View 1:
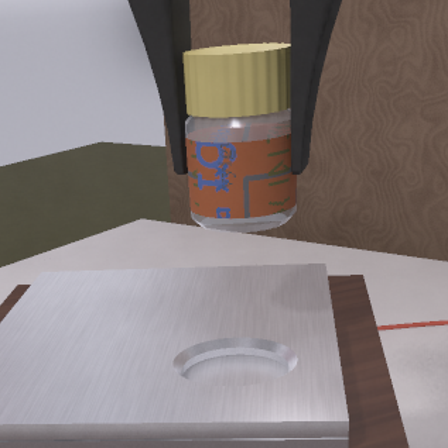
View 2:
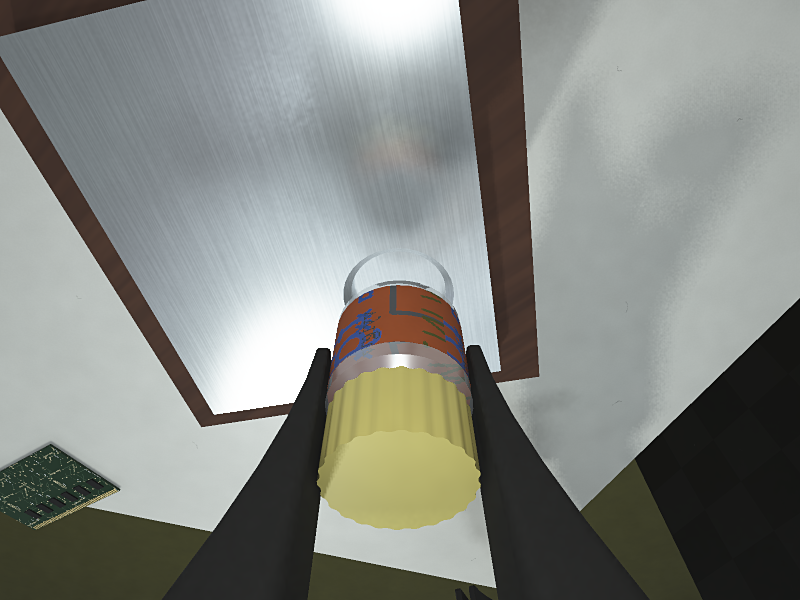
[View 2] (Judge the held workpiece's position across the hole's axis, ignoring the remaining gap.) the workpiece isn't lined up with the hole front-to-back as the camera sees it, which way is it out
forward, toward the camera

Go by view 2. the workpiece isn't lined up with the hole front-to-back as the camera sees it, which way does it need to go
back, away from the camera
